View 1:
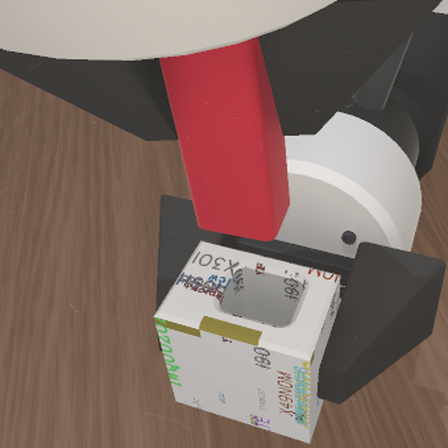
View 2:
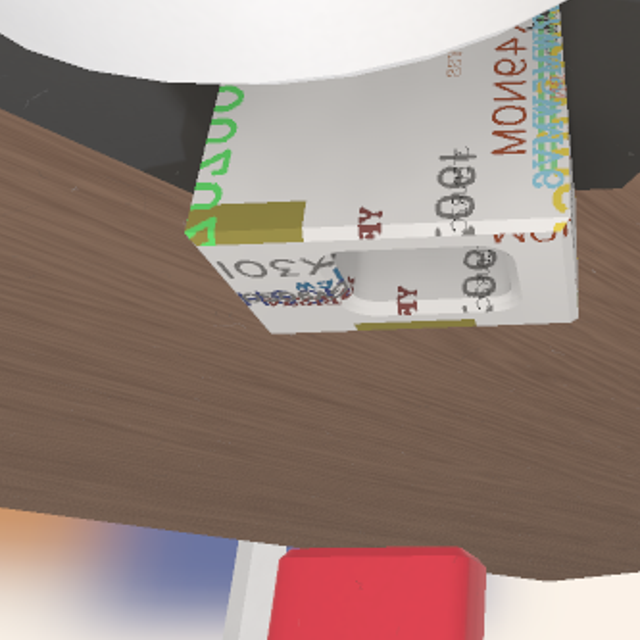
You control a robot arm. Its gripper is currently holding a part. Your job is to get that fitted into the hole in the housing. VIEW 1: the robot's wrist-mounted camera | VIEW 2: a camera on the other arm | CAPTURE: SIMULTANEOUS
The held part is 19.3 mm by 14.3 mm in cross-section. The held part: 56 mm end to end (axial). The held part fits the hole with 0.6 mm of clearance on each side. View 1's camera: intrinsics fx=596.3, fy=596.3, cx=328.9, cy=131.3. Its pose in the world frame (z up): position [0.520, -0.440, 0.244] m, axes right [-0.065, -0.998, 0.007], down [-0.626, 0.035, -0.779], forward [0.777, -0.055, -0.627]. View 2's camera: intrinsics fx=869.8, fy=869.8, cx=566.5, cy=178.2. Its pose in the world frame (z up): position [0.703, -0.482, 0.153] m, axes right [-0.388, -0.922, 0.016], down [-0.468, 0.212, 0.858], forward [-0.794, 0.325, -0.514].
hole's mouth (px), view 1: [261, 292]
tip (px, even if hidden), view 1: [245, 215]
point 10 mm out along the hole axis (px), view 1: [260, 268]
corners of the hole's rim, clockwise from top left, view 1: [238, 262], [306, 279], [288, 325], [214, 305]
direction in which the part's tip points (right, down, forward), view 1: [0.01, 0.77, 0.64]
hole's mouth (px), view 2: [424, 283]
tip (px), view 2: [388, 554]
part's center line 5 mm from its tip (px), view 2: [383, 608]
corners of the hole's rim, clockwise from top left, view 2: [323, 257], [500, 250], [513, 306], [356, 312]
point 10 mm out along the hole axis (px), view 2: [418, 362]
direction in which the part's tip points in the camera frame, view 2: [0.00, -0.87, 0.49]
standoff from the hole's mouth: 30 mm
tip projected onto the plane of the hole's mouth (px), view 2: [410, 290]
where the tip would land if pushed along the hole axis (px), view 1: [252, 295]

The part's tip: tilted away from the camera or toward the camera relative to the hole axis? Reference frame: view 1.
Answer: away

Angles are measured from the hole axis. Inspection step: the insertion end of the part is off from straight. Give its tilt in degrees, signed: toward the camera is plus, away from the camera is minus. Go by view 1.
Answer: -2°

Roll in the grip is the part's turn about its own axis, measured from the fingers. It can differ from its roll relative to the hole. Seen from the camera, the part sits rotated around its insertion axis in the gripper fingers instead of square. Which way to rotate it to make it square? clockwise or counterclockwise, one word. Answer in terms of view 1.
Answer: counterclockwise

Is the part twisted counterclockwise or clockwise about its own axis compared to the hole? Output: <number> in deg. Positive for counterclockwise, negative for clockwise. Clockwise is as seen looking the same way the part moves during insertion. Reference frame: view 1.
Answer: 2

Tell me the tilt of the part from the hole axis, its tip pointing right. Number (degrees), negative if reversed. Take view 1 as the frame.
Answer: 2

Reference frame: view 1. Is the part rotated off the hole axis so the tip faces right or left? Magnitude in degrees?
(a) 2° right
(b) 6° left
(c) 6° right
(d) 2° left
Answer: a

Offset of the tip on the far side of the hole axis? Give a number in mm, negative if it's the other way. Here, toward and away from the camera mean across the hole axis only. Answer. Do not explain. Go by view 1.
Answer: -1

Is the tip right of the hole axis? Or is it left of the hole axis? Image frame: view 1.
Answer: left

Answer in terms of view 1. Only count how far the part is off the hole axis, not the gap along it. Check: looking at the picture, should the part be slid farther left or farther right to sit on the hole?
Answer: Farther right

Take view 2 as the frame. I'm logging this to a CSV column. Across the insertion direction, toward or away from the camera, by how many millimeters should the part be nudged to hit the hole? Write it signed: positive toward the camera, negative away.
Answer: 2

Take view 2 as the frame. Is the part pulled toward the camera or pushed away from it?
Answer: pushed
